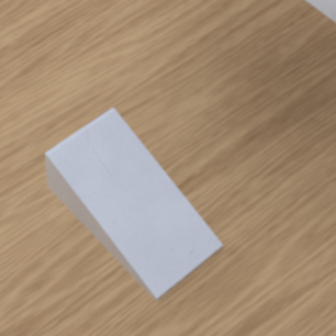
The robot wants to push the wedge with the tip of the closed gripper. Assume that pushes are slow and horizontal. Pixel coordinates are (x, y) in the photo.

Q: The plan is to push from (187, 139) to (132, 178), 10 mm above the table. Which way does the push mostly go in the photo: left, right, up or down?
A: left

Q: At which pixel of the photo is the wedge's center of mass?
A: (118, 190)

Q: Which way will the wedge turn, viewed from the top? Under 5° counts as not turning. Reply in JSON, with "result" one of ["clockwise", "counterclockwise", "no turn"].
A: {"result": "no turn"}
